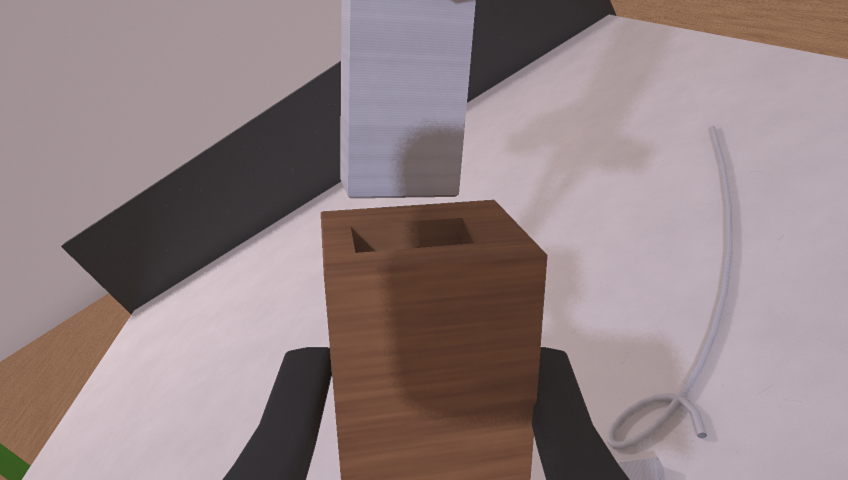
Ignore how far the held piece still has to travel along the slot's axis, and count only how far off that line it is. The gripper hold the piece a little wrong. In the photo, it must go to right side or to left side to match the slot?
Right side

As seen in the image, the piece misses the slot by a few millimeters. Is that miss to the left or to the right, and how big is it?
To the left, 2 mm

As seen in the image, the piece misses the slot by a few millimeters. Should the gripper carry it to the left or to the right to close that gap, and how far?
To the right, 2 mm

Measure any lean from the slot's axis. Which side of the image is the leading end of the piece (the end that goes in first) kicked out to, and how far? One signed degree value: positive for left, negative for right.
4°

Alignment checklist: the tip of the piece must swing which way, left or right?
right

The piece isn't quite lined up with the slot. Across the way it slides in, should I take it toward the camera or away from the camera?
toward

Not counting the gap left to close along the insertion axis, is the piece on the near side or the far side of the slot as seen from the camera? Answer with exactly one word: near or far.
far

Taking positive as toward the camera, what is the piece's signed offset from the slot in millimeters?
-5 mm
